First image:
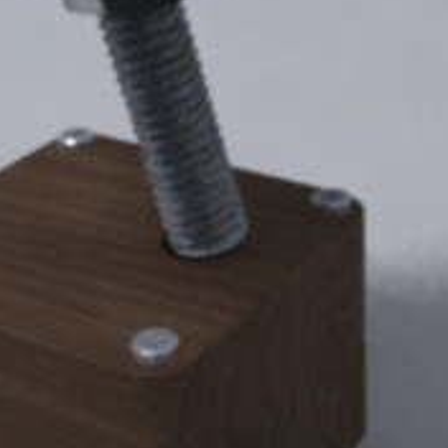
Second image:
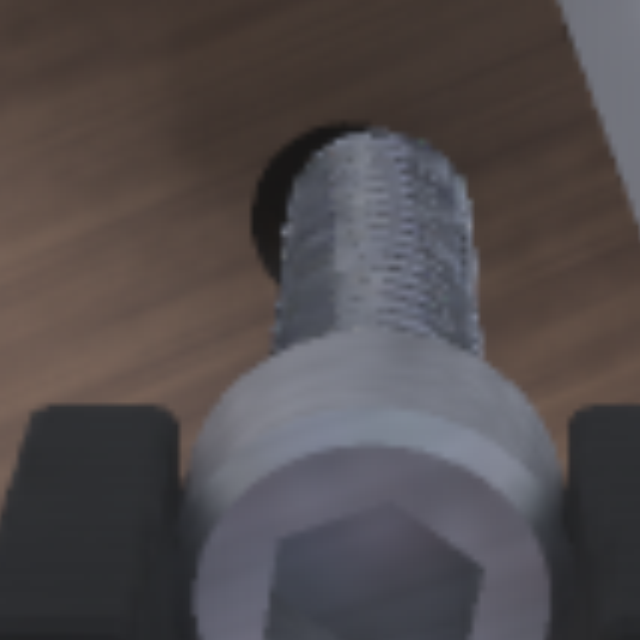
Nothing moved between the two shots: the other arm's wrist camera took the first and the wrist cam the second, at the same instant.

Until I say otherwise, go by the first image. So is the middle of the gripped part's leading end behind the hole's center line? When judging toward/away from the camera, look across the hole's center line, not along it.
No

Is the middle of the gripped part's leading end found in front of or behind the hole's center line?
In front

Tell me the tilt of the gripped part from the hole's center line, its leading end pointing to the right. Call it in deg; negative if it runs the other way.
11

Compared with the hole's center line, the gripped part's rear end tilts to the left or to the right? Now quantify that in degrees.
11 degrees left
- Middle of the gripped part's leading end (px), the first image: [210, 237]
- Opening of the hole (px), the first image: [201, 240]
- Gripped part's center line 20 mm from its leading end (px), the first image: [172, 115]
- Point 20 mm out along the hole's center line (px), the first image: [189, 115]
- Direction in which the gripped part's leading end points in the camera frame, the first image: [0.22, 0.78, 0.59]
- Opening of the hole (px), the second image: [347, 219]
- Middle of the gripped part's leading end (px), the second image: [378, 216]
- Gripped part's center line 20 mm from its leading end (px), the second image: [376, 347]
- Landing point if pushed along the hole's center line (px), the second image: [377, 212]
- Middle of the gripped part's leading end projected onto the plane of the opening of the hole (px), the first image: [211, 244]
